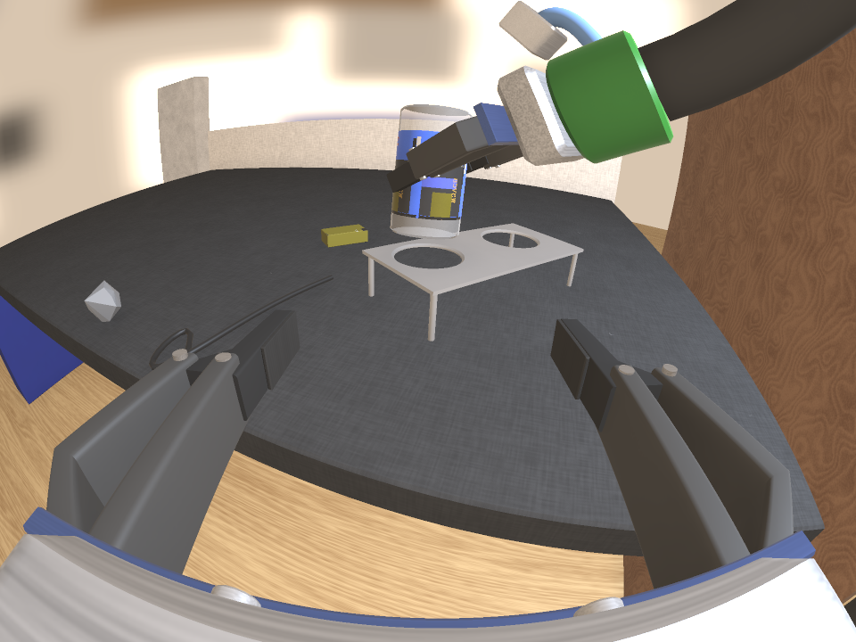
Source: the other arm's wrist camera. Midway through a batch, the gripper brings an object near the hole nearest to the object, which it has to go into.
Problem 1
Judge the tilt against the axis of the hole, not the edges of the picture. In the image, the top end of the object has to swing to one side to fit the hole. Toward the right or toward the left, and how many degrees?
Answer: Toward the left, 3°
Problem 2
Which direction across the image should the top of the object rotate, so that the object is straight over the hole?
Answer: Left
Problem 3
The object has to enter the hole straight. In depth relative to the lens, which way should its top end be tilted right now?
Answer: Toward the lens
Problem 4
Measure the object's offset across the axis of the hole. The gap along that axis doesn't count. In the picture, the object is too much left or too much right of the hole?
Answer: Too much left
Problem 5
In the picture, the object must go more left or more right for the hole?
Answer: More right
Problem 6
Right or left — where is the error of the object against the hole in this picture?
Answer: Left
